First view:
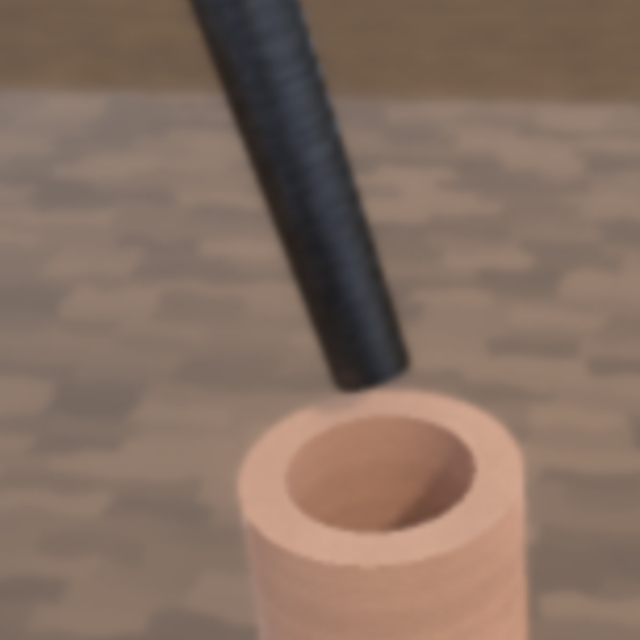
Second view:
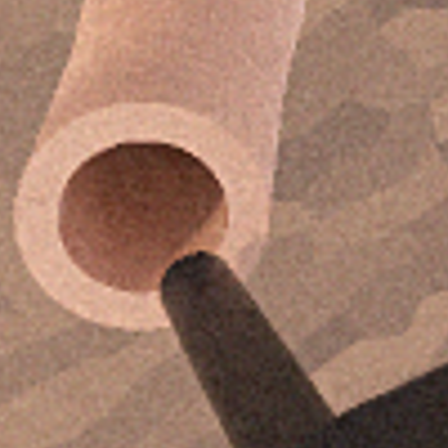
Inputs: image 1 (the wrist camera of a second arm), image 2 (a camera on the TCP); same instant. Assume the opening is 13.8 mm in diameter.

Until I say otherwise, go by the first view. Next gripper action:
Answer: Swing the gripped funnel's tail end 13 degrees right and 13 degrees toward the camera, pivoting on its tip. Shift the gripped funnel 6.3 mm toward the camera. Then push it straight in.
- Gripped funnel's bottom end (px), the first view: (372, 373)
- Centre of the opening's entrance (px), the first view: (380, 471)
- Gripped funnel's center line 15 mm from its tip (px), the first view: (308, 186)
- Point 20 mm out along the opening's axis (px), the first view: (359, 228)
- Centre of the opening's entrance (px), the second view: (143, 217)
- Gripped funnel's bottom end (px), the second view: (196, 286)
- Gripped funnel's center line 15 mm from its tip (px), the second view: (244, 367)
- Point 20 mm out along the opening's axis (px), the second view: (114, 333)
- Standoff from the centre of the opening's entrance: 4.3 mm
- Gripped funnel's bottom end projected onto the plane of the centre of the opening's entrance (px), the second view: (200, 263)
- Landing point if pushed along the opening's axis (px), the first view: (376, 420)
